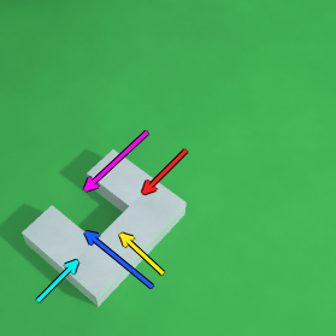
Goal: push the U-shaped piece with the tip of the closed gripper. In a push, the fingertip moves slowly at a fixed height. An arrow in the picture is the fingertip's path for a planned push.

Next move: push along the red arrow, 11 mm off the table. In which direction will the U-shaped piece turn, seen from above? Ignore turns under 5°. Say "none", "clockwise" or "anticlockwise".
none
